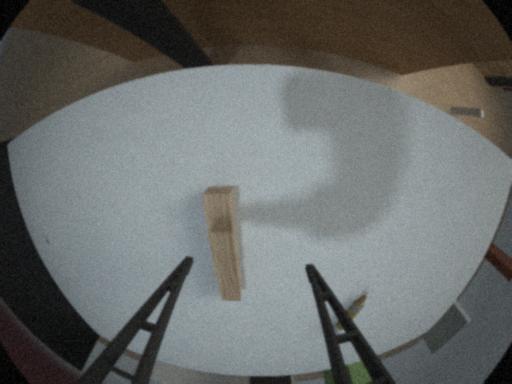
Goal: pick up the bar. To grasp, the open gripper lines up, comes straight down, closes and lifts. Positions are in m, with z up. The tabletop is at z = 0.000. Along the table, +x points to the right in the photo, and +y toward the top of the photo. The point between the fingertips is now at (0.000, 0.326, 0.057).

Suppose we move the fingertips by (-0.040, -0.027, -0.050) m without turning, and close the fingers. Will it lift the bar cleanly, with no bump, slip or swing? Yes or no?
Yes
